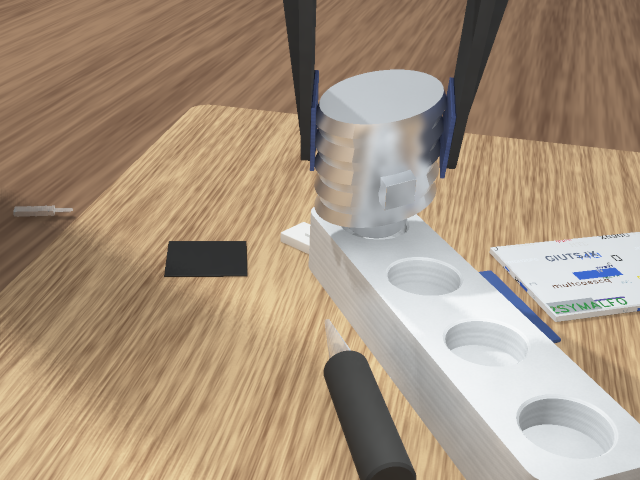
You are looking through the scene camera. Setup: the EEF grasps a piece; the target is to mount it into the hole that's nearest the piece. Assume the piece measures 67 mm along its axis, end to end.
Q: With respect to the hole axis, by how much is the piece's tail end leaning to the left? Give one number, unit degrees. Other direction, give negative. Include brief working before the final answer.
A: Tip at (374, 215)
50 mm back along its center line: (380, 130)
If it were straight, that would be at (383, 112)
The difference has a component of 1.5 px to the left
At about 2.35 px/mm, that's 1.5 / 2.35 = 0.6 mm
Its tail end leans asin(0.6 / 50) = 1° that way, so its tip points to the right
Answer: +1

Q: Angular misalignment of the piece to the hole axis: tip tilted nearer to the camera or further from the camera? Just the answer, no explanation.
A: further

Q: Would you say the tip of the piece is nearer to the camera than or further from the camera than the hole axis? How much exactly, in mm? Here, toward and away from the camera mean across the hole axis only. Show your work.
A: Tip at (374, 215), hole at (374, 223)
Gap along the axis ≈ 5.8 mm
Pushed straight in, it lands at (373, 227)
Its miss has a component of 3.9 px nearer to the camera
Scale that way ≈ 0.96 px/mm
Offset = 3.9 / 0.96 = 4.1 mm
Answer: nearer, 4.1 mm

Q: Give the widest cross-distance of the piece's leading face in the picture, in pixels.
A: 63 px

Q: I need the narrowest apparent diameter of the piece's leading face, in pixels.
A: 43 px

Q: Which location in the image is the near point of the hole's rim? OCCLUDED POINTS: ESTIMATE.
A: (373, 238)

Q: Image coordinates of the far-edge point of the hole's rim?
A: (375, 209)

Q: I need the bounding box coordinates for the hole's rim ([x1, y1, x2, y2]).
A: [341, 209, 407, 238]

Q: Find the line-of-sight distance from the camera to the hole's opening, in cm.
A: 42.0 cm

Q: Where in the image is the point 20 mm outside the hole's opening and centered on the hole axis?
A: (377, 184)

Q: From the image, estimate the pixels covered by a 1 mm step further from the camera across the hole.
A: 0.9

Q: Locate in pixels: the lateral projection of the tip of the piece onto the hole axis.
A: (375, 212)
